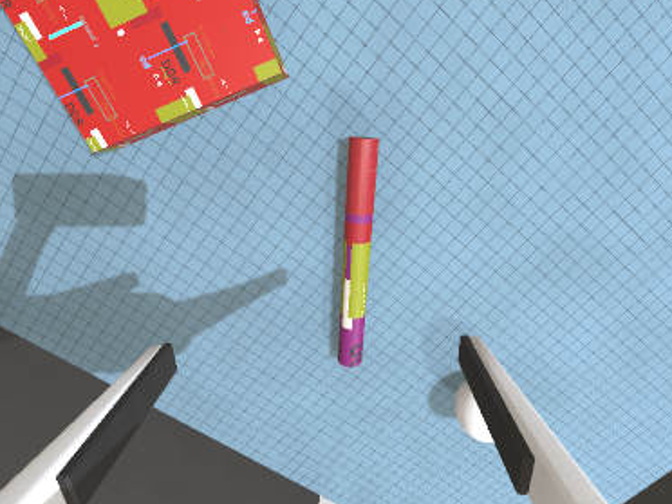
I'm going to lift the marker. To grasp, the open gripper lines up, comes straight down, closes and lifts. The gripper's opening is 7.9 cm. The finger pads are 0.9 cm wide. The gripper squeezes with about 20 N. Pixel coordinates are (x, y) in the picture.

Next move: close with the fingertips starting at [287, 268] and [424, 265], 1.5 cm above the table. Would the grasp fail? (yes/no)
yes
